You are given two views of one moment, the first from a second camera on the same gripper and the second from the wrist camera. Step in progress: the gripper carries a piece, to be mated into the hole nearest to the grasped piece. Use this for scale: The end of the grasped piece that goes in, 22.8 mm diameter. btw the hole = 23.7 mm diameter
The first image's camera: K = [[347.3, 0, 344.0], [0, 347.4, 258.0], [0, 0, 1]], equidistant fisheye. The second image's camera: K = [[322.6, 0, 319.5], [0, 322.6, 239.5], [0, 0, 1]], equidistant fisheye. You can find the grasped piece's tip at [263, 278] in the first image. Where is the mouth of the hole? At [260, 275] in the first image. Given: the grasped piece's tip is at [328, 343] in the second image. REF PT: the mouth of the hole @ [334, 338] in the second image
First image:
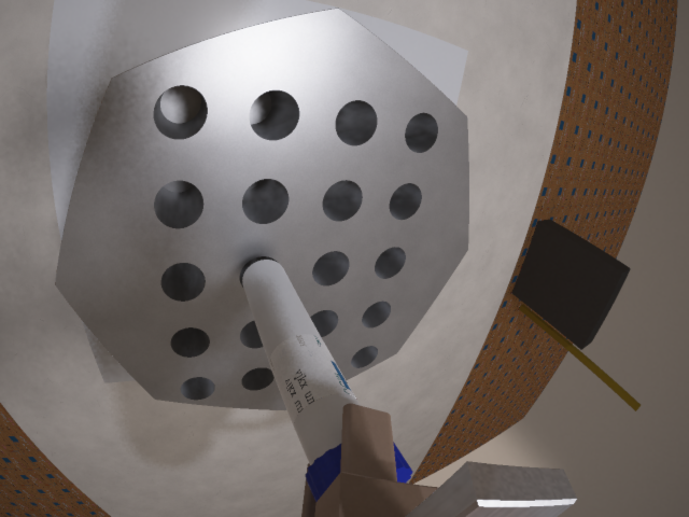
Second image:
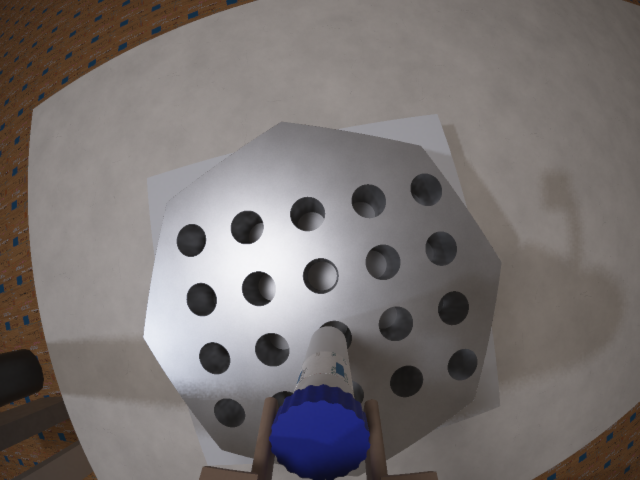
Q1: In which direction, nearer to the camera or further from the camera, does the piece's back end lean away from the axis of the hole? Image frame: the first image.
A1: nearer
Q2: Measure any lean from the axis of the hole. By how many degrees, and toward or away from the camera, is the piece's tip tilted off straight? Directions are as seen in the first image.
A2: 2 degrees, away from the camera.
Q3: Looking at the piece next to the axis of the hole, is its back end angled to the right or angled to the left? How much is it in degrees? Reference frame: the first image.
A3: left, 1°
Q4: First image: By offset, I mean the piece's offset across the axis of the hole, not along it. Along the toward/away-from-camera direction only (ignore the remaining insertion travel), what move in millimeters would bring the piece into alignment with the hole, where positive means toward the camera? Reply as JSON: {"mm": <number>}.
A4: {"mm": -4.0}
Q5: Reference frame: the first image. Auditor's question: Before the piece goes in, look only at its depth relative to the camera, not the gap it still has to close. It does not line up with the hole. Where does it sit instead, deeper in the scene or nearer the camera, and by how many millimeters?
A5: Nearer the camera, 4.0 mm
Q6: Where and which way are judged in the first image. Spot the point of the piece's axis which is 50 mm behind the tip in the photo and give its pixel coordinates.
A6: [291, 341]
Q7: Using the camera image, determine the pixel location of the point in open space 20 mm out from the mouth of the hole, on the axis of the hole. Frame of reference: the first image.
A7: [270, 296]
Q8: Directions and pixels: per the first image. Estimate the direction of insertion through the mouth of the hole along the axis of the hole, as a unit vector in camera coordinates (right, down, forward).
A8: [-0.43, -0.49, 0.76]
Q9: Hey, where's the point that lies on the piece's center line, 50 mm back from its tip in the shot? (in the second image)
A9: [326, 368]
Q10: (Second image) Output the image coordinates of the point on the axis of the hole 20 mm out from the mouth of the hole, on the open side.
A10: [334, 344]
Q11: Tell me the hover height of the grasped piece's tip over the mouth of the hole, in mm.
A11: 8.9 mm
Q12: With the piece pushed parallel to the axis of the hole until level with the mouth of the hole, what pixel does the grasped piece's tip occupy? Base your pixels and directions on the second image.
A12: [328, 340]
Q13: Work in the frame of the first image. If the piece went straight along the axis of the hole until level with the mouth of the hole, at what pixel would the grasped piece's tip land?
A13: [259, 269]
